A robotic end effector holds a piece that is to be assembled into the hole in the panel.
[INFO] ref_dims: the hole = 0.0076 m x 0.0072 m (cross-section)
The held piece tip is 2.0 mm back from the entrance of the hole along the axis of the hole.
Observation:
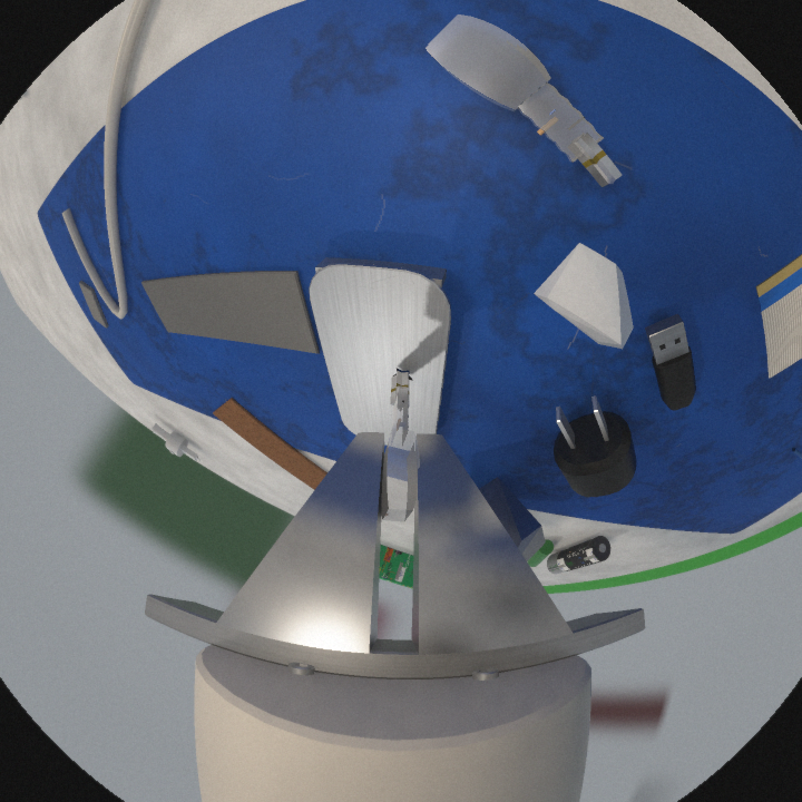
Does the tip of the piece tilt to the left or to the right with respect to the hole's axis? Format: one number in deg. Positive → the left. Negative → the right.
15

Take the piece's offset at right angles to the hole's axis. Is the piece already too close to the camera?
Yes

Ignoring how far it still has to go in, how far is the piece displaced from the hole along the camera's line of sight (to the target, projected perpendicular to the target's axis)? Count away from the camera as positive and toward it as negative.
-1.7 mm

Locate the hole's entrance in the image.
x=402, y=375

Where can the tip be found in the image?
x=401, y=376

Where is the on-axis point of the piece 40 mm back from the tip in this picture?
x=397, y=491

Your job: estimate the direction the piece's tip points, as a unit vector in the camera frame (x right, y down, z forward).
[0.02, -0.79, 0.61]

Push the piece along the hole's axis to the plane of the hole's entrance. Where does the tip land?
x=403, y=372
